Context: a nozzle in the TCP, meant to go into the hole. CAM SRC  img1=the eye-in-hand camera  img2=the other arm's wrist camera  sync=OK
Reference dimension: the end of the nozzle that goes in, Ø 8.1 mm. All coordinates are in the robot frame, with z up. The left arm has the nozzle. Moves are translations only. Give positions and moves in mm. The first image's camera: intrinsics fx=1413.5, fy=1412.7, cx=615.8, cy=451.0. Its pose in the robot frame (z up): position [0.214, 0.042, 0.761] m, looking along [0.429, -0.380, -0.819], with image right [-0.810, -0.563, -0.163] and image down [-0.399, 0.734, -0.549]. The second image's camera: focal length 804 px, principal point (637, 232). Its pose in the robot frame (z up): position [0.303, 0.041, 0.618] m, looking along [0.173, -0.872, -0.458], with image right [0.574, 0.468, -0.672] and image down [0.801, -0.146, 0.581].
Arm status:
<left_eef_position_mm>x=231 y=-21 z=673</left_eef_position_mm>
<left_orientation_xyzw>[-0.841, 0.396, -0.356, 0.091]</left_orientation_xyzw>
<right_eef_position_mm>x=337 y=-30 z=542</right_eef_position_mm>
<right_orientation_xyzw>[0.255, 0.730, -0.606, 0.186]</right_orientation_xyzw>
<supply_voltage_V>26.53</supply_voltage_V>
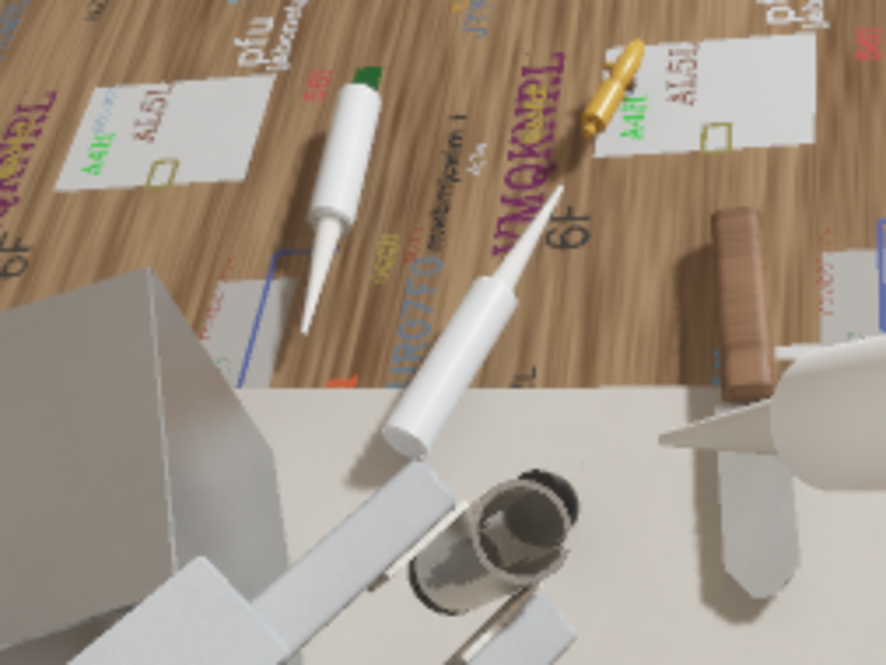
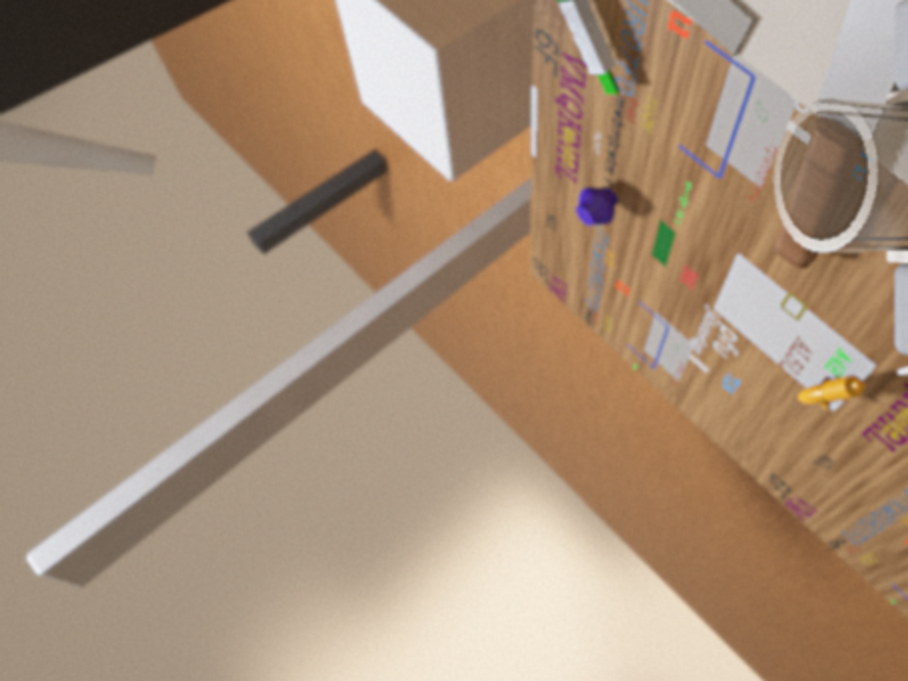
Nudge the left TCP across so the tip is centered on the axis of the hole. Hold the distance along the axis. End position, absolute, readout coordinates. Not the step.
x=230 y=-21 z=672
